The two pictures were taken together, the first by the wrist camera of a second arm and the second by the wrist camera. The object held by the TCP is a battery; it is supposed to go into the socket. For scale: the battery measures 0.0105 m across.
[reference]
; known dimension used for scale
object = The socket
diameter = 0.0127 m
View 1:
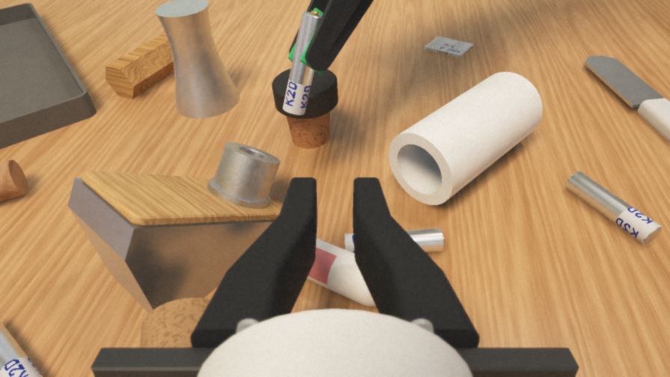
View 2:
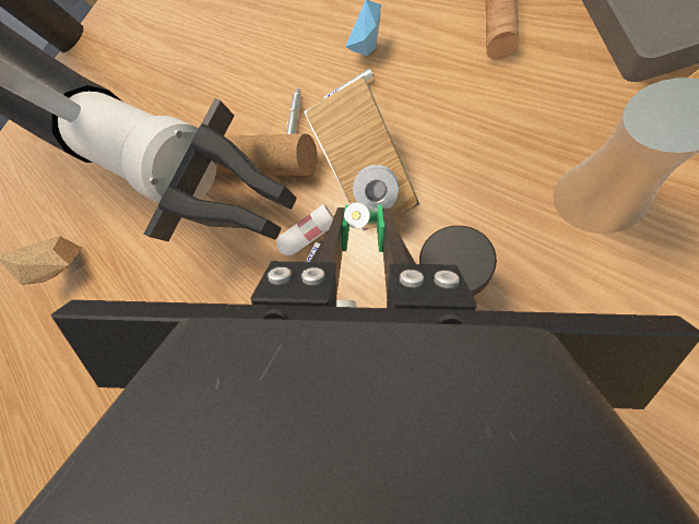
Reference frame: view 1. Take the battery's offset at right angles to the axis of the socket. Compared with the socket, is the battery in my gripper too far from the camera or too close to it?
It's too far from the camera.
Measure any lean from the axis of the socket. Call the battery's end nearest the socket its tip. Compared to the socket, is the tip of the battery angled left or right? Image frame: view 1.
Right.
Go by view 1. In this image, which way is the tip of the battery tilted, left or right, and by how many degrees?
Right, 7 degrees
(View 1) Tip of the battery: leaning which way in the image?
Right
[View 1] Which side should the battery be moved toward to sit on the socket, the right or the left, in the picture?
left
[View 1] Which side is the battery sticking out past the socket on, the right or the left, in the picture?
right
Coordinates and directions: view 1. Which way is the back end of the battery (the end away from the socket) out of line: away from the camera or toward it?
Toward it
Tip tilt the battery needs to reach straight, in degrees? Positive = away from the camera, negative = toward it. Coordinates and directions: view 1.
-13°
